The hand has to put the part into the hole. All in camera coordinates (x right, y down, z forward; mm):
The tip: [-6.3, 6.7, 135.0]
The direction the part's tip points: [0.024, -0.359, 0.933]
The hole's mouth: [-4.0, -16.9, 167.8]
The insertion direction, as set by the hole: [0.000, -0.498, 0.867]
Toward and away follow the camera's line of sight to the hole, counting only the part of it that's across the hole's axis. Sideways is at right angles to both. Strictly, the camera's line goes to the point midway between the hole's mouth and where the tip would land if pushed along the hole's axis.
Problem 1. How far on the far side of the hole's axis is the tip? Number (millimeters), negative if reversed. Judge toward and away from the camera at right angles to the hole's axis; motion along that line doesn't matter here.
+4
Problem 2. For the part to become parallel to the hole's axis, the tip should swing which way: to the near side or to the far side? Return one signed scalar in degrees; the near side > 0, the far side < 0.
+9
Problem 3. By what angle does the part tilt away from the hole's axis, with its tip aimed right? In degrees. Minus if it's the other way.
+2
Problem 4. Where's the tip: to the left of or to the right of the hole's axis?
Left
